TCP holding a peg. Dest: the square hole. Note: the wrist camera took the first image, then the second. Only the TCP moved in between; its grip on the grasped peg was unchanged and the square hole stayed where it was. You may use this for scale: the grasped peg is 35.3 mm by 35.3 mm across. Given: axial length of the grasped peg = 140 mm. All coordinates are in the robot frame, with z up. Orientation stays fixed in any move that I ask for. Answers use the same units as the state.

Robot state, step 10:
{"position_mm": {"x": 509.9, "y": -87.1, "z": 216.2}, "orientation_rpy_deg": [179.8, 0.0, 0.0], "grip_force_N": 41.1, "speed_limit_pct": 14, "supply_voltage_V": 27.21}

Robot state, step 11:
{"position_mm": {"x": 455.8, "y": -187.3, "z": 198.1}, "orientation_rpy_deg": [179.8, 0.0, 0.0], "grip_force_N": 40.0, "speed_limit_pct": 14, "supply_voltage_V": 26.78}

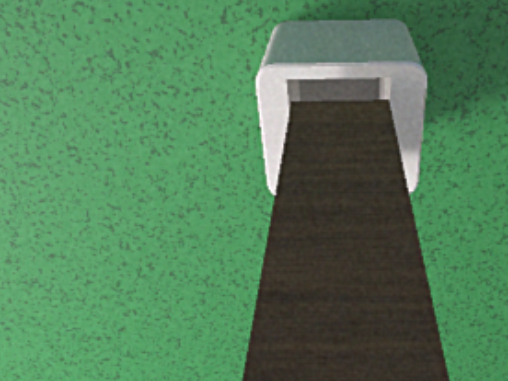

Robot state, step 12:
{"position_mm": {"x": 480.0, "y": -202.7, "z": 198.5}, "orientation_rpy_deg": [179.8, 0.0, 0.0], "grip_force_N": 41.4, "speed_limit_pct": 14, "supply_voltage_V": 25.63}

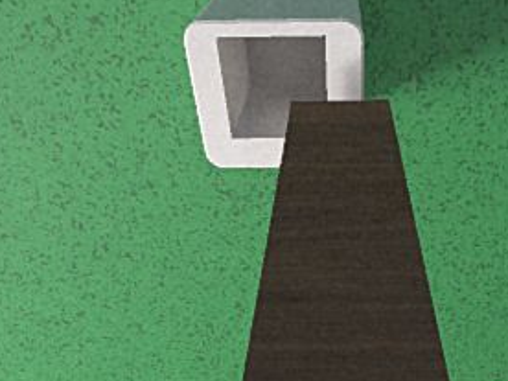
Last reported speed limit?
14%
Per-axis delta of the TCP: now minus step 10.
{"x": -29.9, "y": -115.6, "z": -17.7}
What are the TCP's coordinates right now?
{"x": 480.0, "y": -202.7, "z": 198.5}
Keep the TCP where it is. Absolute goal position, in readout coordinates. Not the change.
{"x": 480.0, "y": -202.7, "z": 198.5}
